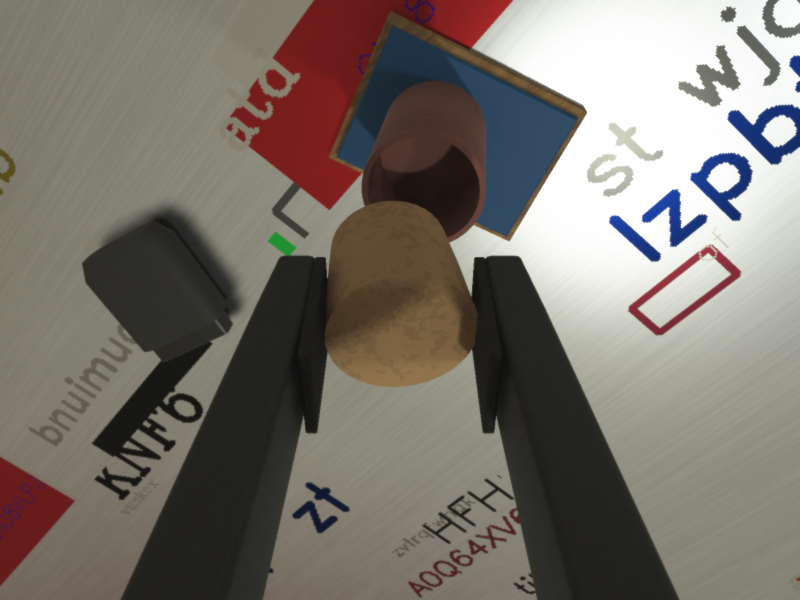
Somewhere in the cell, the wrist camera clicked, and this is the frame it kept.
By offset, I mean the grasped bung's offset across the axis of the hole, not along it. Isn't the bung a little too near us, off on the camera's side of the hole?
No

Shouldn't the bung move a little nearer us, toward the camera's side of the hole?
Yes

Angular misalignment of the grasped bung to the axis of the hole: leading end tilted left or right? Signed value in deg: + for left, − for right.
14

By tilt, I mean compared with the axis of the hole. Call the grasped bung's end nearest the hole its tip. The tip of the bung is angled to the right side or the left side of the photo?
It is angled to the left side.

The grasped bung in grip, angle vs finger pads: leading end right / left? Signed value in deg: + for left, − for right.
6

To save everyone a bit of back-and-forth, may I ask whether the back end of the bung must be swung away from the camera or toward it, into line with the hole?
Toward

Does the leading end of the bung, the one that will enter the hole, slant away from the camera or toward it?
toward

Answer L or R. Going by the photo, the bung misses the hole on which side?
L

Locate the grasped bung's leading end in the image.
[388, 249]

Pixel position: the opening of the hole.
[423, 191]

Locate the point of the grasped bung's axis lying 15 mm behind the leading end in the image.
[396, 298]

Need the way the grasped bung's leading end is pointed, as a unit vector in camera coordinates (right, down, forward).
[-0.11, -0.66, 0.74]

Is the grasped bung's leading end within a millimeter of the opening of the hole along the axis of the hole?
No

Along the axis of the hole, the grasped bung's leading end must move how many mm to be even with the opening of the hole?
27.3 mm

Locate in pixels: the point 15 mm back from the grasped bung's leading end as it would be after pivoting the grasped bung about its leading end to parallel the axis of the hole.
[379, 286]

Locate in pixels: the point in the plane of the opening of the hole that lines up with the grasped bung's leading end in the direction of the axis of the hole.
[402, 197]
